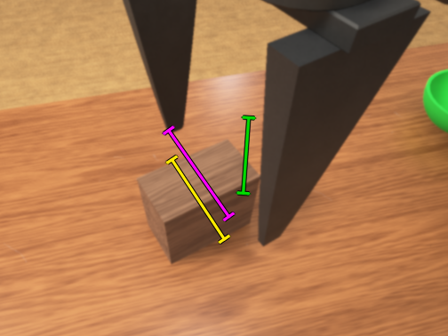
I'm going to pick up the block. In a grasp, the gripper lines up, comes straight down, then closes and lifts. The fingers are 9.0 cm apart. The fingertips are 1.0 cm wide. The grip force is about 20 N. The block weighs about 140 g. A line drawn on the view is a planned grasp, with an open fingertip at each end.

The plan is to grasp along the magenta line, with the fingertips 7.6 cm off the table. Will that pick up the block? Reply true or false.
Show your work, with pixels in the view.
Open fingertips: (168, 130) and (228, 216)
Way in: clear.
Between the pads: nothing. They close 1.0 cm short of it.
Answer: false
